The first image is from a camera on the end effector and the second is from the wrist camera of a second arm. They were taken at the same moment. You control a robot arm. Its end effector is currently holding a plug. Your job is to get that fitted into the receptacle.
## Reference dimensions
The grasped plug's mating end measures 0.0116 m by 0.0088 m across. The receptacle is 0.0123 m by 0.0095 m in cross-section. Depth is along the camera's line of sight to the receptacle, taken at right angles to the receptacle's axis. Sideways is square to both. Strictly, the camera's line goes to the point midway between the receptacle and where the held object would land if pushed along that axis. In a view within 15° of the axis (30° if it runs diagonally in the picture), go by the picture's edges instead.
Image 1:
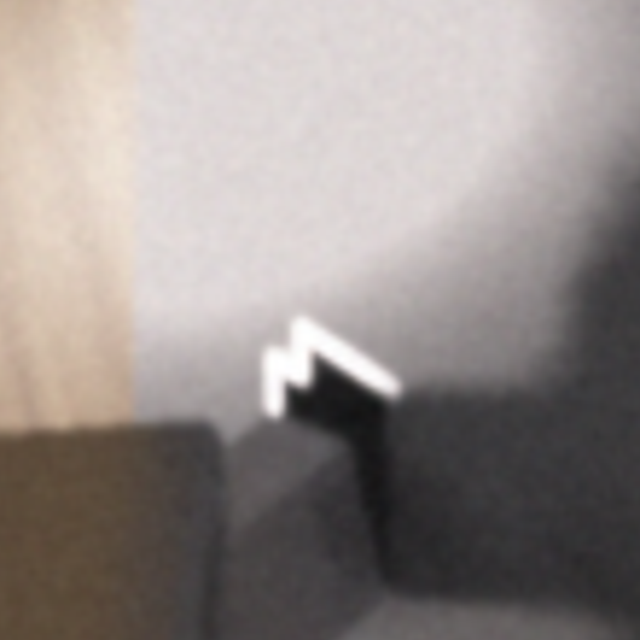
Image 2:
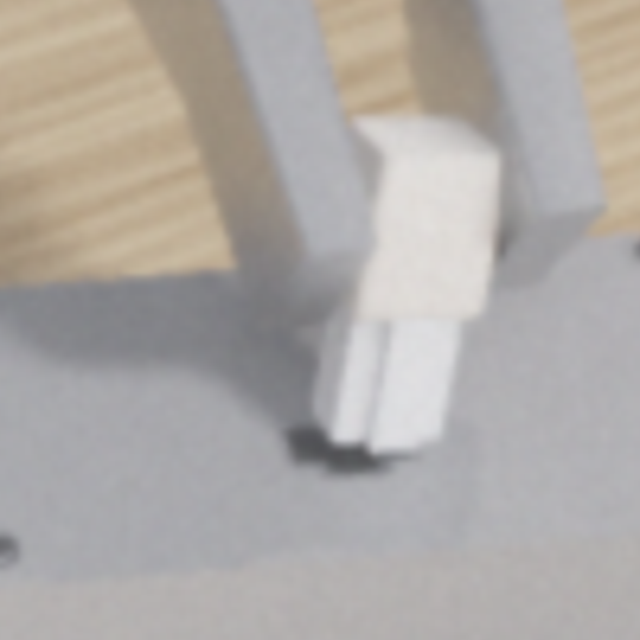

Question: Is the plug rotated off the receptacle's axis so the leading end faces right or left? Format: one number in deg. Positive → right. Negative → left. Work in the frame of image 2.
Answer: -7
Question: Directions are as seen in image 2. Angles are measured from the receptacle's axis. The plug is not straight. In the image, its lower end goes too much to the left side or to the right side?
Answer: left
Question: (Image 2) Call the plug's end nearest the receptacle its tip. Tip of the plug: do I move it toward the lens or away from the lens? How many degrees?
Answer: Away from the lens, 7°
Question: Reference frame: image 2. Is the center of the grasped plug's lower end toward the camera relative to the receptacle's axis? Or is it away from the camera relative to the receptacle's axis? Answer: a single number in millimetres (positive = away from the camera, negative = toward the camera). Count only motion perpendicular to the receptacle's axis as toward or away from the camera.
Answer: 1.1
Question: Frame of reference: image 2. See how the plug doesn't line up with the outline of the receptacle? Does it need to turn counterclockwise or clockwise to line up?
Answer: clockwise
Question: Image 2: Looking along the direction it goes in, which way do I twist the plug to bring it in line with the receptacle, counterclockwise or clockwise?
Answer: Twist it 9° clockwise.
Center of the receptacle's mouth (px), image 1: (342, 450)
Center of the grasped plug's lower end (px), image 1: (330, 503)
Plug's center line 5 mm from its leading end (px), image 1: (274, 550)
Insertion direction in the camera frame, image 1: [0.75, -0.22, 0.62]
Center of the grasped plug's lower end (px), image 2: (374, 426)
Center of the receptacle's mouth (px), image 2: (346, 442)
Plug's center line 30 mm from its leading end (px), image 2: (422, 158)
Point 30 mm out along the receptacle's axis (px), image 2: (352, 187)
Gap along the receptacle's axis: 1.3 mm
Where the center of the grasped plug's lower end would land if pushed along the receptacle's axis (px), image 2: (374, 437)
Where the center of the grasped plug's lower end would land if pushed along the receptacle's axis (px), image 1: (345, 495)
